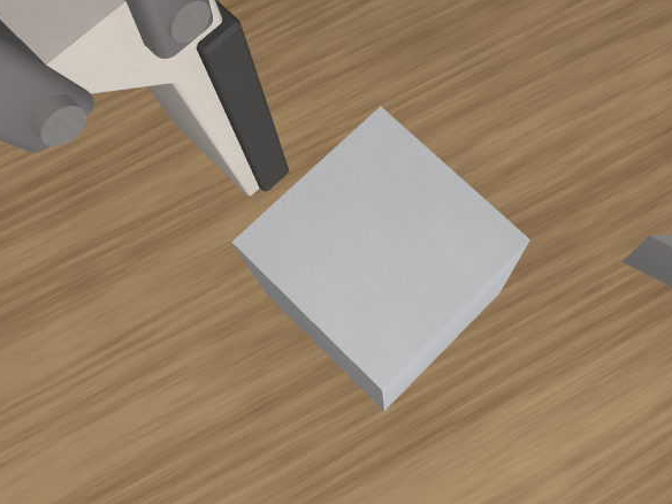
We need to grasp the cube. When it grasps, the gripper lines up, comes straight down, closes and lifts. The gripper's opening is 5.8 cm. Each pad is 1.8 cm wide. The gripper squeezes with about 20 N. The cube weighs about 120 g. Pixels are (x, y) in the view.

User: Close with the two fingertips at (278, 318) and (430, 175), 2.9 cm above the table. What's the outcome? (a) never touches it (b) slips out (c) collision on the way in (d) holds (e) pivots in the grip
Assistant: d
